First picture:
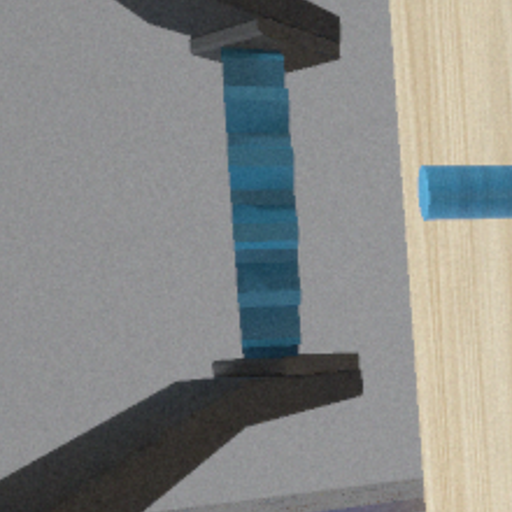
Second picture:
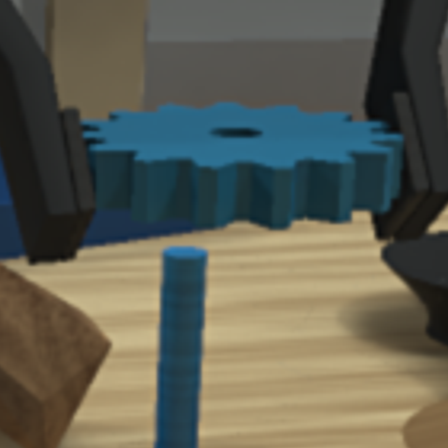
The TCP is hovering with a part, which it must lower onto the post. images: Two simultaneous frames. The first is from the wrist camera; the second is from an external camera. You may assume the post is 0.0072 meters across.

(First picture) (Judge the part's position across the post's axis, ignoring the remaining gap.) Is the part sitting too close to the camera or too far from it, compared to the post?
Too far

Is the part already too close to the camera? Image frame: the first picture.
No

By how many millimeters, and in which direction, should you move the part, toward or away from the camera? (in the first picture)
26 mm toward the camera

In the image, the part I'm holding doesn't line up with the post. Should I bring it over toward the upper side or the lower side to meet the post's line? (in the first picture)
upper

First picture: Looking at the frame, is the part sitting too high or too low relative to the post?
Too low
